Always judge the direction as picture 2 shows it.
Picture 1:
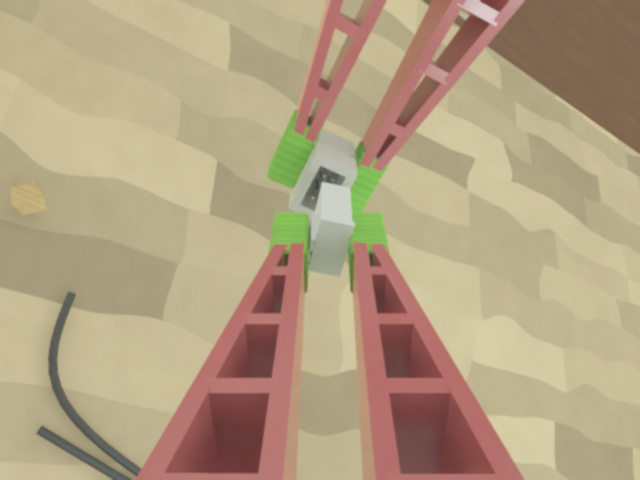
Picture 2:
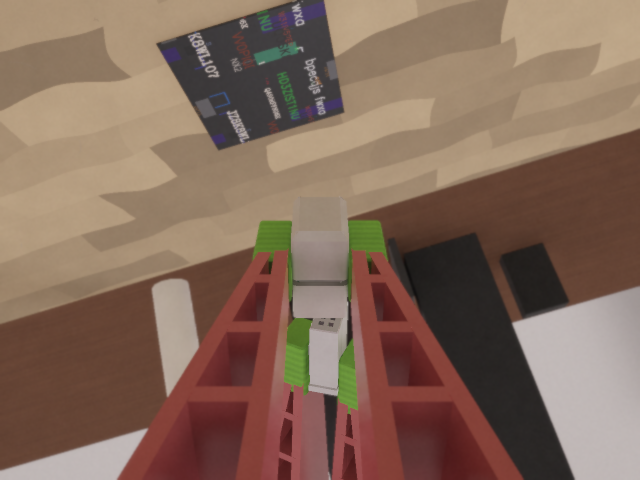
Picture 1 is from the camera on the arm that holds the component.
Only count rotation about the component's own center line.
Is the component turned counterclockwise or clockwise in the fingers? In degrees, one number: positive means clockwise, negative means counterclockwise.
-13.3
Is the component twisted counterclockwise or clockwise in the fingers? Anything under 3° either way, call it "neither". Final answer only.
Counterclockwise
